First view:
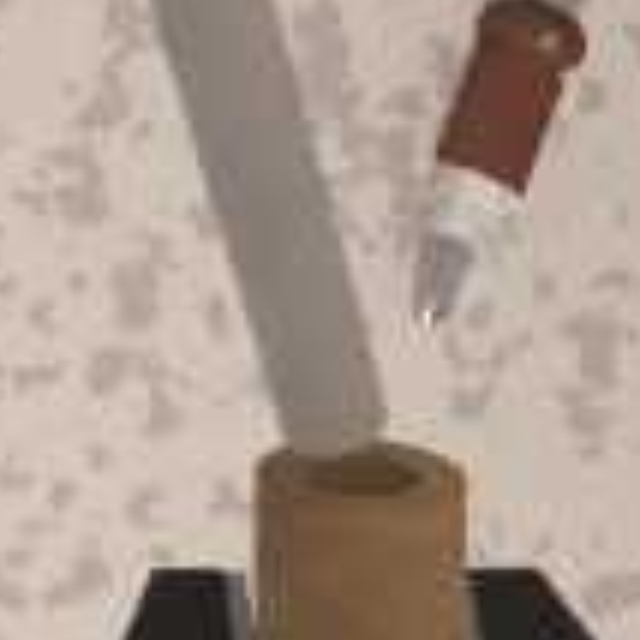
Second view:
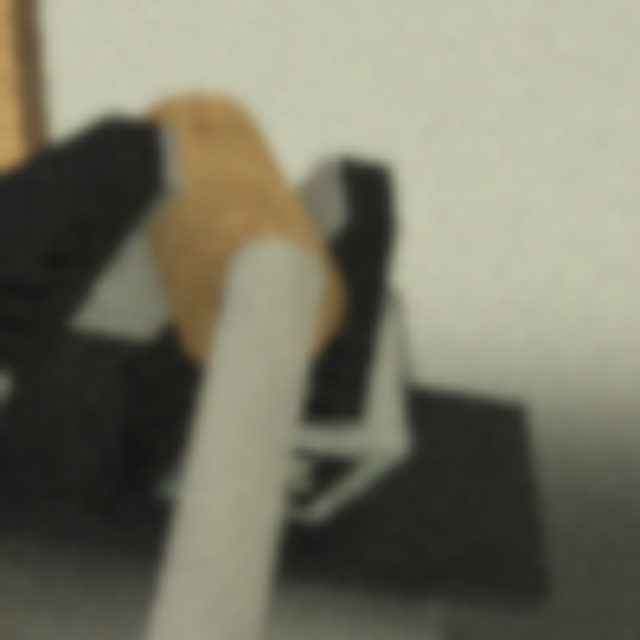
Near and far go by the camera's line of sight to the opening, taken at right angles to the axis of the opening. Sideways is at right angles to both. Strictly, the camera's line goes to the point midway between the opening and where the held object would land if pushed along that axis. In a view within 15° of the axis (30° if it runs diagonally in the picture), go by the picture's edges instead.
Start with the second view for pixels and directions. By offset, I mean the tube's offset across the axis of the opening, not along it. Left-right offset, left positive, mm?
-2.2 mm
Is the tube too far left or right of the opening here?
right
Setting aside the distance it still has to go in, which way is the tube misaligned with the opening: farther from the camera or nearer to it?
Nearer
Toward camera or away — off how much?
3.6 mm toward the camera.
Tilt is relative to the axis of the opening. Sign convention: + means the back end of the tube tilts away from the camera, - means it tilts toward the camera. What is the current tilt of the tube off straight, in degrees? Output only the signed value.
+2
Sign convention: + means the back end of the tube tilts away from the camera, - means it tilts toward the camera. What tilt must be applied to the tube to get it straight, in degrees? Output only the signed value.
-2
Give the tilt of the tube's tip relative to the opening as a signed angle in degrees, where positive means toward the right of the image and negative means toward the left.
+24°
